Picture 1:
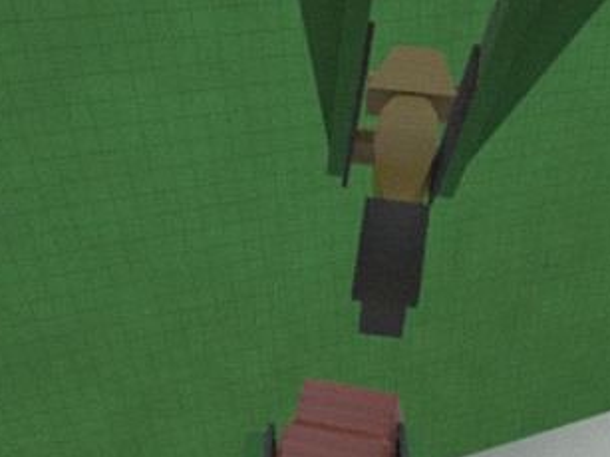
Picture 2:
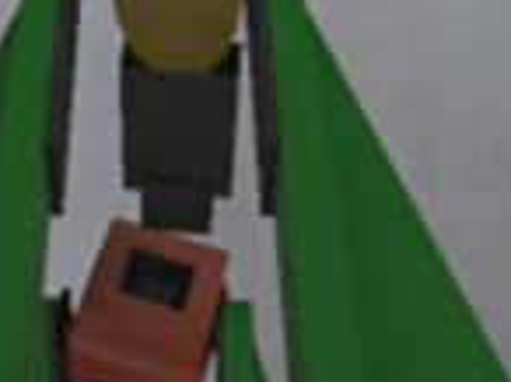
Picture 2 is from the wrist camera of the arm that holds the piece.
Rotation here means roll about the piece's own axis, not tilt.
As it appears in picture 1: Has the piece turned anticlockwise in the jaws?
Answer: yes
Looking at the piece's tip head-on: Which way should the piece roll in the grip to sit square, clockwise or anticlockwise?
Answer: clockwise
